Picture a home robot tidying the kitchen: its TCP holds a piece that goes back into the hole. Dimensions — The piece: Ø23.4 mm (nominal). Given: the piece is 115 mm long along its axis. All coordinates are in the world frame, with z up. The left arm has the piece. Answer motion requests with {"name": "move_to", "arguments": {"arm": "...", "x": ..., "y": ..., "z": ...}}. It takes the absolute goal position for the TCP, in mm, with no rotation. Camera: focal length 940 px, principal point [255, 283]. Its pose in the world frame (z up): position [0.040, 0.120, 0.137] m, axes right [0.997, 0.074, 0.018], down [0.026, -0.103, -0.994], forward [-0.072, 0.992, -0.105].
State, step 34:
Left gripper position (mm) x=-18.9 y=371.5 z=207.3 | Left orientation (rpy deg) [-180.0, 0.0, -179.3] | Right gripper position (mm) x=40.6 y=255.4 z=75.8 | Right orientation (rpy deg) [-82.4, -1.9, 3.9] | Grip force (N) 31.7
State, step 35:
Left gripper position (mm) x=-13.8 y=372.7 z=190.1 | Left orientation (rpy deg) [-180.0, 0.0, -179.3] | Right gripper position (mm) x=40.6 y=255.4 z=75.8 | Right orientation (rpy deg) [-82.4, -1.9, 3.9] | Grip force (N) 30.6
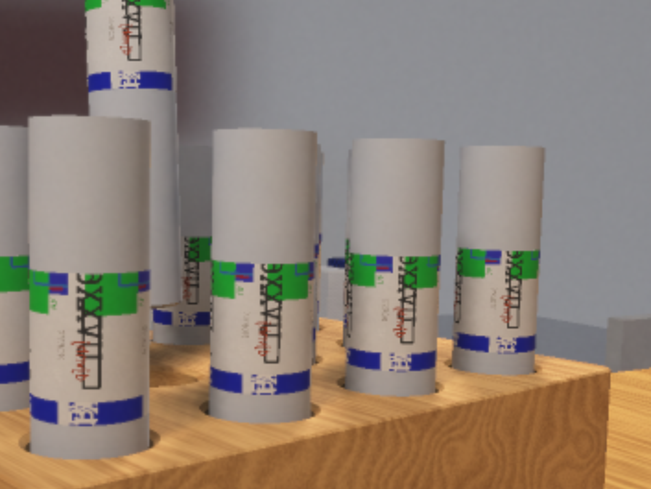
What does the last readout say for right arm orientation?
[-82.4, -1.9, 3.9]
